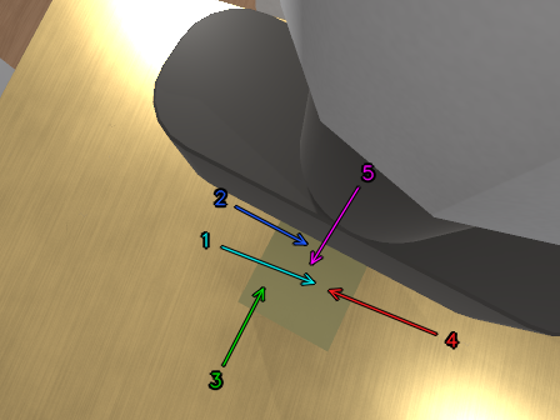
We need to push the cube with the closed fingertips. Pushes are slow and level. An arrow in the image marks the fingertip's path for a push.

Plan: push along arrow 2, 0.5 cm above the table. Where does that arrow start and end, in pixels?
From (235, 206) to (305, 243)

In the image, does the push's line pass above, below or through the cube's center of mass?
Above it

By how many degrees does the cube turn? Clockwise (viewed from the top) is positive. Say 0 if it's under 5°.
33
